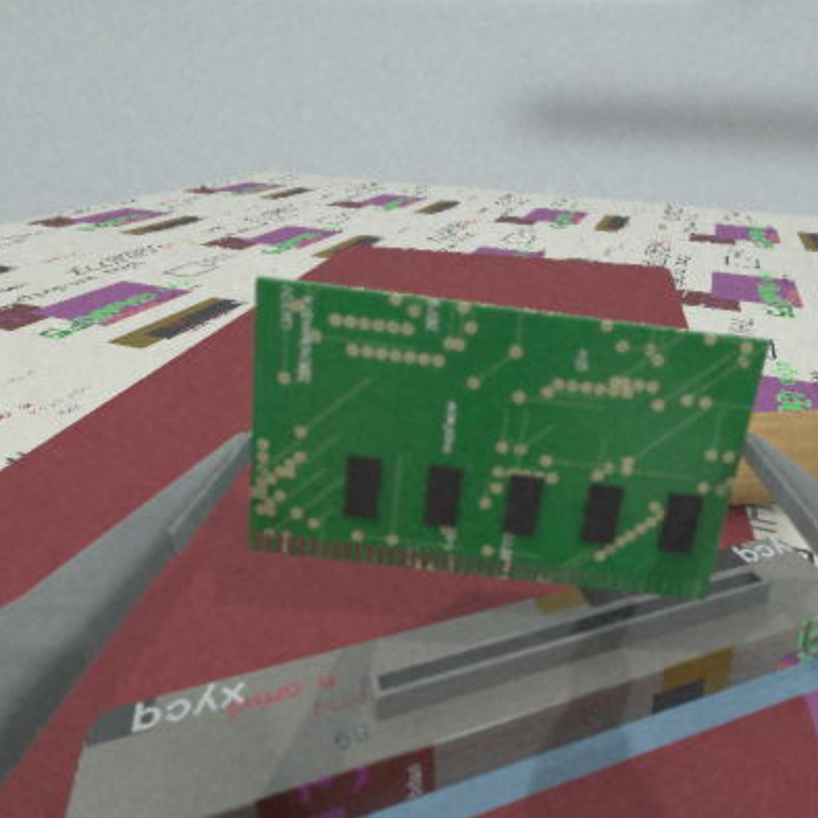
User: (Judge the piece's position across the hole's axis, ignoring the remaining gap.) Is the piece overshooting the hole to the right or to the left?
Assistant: left

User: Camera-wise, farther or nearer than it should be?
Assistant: Nearer

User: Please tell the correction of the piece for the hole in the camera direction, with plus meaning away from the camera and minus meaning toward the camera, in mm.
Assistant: +9.5 mm

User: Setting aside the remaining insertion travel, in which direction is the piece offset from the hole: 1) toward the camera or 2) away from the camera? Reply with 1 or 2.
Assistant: 1

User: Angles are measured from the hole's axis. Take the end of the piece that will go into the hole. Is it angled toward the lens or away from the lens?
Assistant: Toward the lens

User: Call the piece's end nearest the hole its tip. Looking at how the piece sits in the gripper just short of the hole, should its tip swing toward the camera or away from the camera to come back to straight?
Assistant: Its tip should swing 4° away from the camera.

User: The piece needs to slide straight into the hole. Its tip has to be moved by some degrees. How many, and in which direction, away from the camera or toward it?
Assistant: 4 degrees, away from the camera.

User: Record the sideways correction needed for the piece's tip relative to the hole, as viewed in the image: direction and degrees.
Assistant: Right, 7°

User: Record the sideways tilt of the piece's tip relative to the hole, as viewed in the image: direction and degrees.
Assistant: Left, 7°

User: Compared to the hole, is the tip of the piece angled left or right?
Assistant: Left.

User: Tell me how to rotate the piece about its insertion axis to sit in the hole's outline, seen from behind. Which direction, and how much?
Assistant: Counterclockwise, 21 degrees

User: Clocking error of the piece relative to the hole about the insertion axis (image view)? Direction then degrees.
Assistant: CW 21 deg

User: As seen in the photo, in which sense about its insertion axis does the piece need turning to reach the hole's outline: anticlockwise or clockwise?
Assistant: anticlockwise
